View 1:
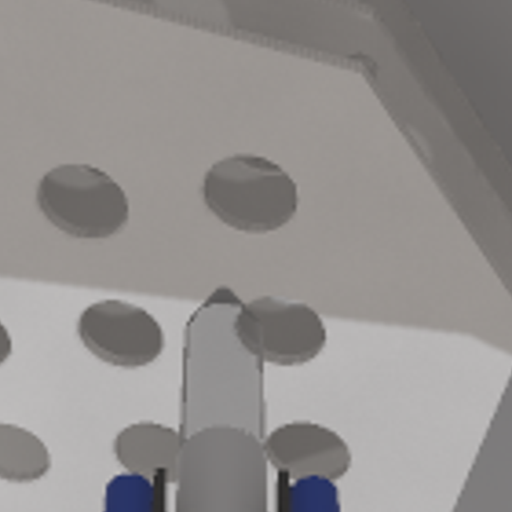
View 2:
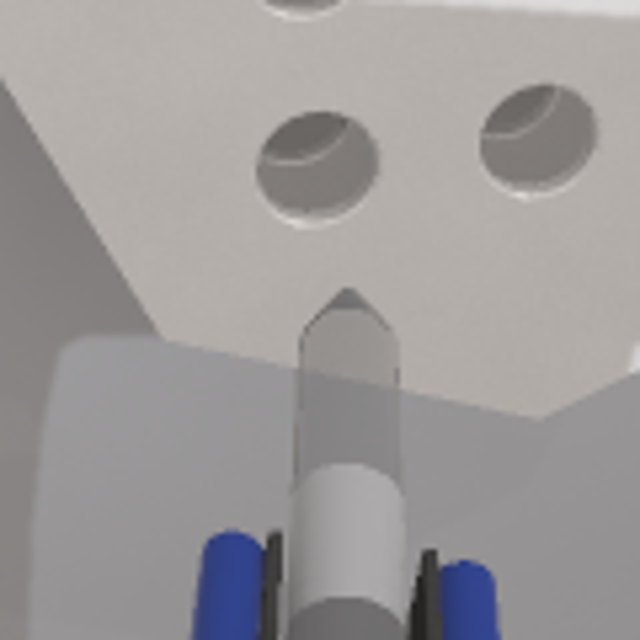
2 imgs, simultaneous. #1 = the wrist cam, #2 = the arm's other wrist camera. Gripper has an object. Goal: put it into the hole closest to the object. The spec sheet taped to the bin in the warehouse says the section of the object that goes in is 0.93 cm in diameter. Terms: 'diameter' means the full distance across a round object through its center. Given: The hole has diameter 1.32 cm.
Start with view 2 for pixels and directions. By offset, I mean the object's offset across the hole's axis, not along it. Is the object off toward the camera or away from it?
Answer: away
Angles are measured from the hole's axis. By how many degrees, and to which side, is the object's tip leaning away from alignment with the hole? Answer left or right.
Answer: 12 degrees, right
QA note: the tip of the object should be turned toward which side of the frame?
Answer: Left
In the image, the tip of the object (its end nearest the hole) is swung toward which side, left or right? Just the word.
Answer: right
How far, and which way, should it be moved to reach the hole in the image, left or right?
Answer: 2 mm right
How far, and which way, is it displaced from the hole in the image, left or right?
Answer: 2 mm left
